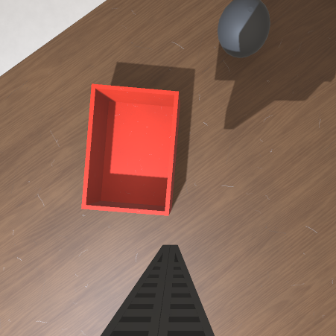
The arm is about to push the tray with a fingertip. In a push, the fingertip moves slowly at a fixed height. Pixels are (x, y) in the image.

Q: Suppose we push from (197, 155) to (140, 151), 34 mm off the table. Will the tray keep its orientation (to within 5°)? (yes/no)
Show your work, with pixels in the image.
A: In the image, it goes mostly left.
The center of mass is at (136, 152). Projected to the push's height, it's at (131, 150).
The push's line passes through the center of mass.
Pushing left, through the center of mass, slides it with almost no turn.
Answer: yes
